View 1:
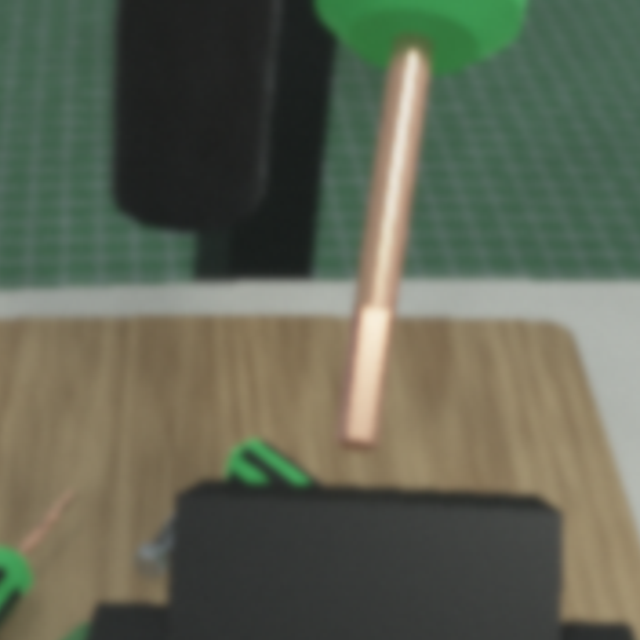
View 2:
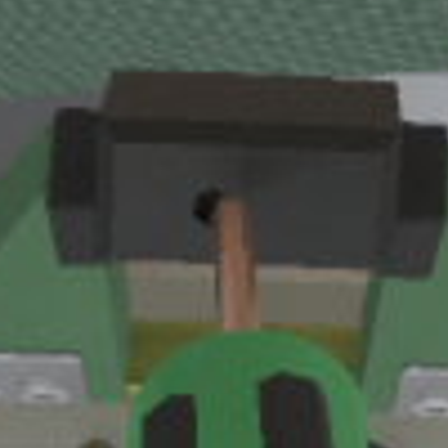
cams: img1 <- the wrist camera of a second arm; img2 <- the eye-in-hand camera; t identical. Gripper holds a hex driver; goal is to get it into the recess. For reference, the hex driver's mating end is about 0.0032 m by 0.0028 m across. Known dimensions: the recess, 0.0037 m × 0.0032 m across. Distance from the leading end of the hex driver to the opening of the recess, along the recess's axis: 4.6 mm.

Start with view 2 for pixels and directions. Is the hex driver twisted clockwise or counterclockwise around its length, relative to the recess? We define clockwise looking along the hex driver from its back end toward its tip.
Clockwise

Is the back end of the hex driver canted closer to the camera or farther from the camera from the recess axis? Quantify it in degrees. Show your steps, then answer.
If it were straight, the hex driver would be seen about 21° from end-on
It's seen about 25° from end-on
Its back end leans 25 - 21 = 4° farther from the camera, so its tip points closer to the camera
Final answer: 4° farther

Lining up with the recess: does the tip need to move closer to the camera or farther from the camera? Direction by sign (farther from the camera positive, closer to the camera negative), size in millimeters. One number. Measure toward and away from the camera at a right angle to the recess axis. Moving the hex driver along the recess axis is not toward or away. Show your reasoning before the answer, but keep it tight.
View 2: tip at (230, 213), recess at (212, 208)
View 1: tip at (356, 447), recess at (329, 502)
Let g be the gap along the axis, d the offset away from view 2's camera, and s the offset to the right in view 2
s ≈ 1.6 mm
In view 2 it looks 0.3 mm out along the axis: 0.36 g + 0.93 d - 0.01 s = 0.3
In view 1 it looks 4.0 mm out along the axis: 0.96 g + 0.29 d + 0.03 s = 4.0
Solving: g = 4.5 mm, d = -1.4 mm
Final answer: 1.4

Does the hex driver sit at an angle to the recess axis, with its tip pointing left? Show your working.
Tip at (230, 213)
30 mm back along its center line: (244, 392)
If it were straight, that would be at (215, 368)
The difference has a component of 31.3 px right
At about 14.41 px/mm, that's 31.3 / 14.41 = 2.2 mm
Its back end leans asin(2.2 / 30) = 4° that way, so its tip points left
Final answer: Yes

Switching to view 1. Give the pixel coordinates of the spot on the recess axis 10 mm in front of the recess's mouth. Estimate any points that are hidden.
(337, 368)

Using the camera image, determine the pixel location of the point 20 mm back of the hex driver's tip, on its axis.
(391, 192)

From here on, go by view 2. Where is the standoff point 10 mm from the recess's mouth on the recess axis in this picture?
(207, 252)

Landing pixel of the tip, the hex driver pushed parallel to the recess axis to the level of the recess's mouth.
(232, 194)

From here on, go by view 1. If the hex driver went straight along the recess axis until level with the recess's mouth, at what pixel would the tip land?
(353, 509)

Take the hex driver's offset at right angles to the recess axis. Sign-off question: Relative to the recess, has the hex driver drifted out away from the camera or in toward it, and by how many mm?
Out away from the camera, 1.3 mm
